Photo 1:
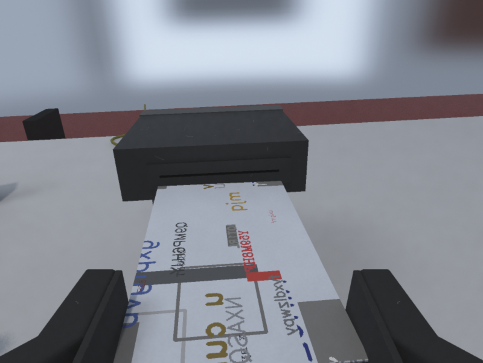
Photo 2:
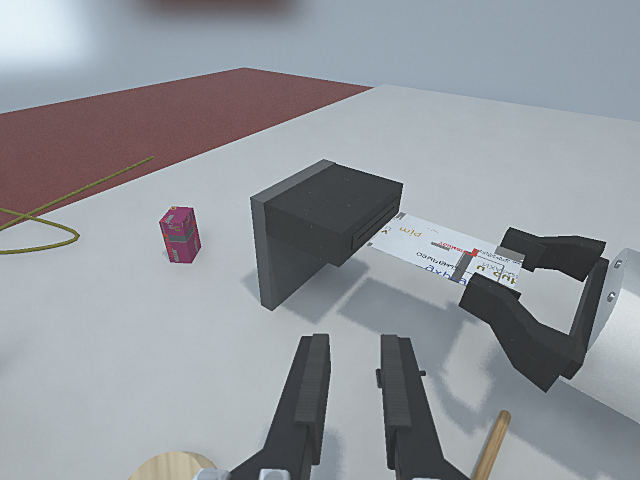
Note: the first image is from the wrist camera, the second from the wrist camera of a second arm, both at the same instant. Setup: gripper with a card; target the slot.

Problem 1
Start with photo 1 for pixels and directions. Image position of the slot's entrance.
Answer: (219,173)
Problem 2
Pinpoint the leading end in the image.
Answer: (220,184)
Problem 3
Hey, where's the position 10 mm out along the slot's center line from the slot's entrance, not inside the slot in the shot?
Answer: (220,183)
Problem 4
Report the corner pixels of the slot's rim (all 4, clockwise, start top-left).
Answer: (161,175), (276,169), (276,172), (162,178)
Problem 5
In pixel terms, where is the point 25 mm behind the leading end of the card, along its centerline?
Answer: (224,214)
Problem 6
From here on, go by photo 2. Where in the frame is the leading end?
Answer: (384,227)
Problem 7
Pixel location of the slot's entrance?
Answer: (377,221)
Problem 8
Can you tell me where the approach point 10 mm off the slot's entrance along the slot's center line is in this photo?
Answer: (390,226)
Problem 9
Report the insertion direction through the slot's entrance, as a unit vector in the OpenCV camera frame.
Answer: [-0.81, -0.35, 0.47]
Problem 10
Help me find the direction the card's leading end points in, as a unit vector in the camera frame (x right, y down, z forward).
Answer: [-0.83, -0.36, 0.43]
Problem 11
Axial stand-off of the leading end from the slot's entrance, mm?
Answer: 6.1 mm
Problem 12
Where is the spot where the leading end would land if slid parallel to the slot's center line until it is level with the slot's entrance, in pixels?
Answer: (377,224)
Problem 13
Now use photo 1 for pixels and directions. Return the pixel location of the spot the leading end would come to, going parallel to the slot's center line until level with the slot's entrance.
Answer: (220,178)
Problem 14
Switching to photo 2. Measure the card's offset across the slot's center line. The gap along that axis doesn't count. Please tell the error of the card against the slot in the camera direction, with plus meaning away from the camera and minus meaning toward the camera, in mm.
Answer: +1.4 mm
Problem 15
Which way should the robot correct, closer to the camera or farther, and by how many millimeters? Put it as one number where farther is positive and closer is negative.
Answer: -1.4 mm
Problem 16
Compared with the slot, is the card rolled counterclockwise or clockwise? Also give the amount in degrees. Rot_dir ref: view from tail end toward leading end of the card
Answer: 1° clockwise
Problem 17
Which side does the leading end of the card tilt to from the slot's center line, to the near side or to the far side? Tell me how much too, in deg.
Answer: 2° to the near side
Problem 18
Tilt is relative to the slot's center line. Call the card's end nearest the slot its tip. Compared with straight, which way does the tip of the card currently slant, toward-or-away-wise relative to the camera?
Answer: Toward the camera
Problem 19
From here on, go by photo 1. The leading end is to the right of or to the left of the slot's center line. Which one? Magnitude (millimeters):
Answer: 0.0 mm
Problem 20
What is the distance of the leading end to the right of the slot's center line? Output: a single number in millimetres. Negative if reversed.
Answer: 0.0
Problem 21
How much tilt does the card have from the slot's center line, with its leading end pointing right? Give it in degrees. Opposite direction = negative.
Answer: -2
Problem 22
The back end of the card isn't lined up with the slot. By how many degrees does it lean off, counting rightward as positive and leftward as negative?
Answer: +2°
